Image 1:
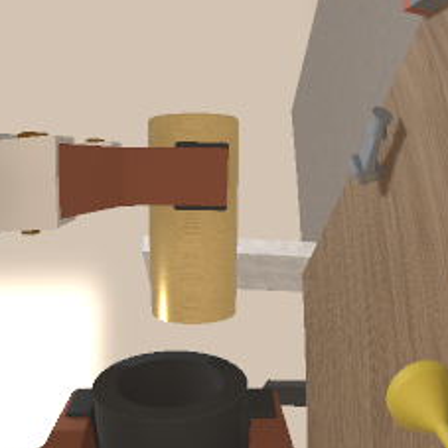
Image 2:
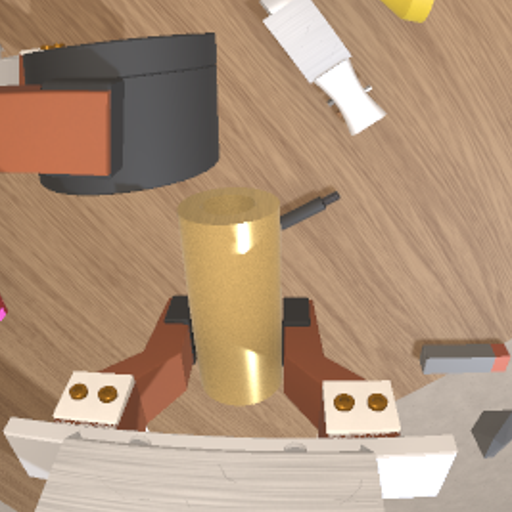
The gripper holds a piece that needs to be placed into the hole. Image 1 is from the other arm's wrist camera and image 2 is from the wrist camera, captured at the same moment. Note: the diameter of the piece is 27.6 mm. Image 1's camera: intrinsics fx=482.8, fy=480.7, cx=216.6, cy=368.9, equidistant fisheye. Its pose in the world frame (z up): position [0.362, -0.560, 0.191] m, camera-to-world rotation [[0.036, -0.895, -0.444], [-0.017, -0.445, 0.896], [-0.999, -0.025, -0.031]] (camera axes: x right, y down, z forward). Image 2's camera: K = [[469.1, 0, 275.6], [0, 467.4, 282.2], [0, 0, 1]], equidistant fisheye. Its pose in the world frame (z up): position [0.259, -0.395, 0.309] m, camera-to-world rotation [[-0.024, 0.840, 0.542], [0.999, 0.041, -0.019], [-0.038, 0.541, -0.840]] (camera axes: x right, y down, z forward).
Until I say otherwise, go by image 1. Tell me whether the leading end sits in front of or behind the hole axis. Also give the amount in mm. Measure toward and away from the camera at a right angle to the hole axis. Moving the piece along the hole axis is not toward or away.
behind, 23.5 mm
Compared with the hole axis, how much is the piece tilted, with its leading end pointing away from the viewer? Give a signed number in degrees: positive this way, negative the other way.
-1.3
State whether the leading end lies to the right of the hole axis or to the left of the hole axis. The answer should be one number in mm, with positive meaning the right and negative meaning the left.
8.2
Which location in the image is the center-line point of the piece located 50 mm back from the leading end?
(193, 156)
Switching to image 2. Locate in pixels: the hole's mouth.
(129, 164)
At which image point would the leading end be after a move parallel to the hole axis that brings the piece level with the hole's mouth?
(226, 155)
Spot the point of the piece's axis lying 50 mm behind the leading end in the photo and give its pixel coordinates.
(239, 350)
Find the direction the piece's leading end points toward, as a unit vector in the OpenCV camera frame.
[-0.02, -0.86, -0.52]
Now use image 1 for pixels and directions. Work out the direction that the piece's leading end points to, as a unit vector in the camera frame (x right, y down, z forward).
[-0.01, 0.91, 0.41]
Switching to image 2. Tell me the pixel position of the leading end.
(228, 204)
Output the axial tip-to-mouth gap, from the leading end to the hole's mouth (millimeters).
13.6 mm
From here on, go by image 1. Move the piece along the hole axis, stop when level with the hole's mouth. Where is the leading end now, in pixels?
(194, 348)
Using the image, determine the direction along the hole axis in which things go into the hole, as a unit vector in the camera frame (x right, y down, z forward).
[0.00, 0.90, 0.43]
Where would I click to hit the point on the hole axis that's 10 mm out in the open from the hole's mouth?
(168, 349)
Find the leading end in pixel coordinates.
(193, 310)
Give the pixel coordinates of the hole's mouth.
(169, 380)
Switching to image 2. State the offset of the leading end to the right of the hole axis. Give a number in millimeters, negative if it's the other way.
24.9
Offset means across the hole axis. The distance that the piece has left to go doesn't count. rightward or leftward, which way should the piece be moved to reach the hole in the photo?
leftward
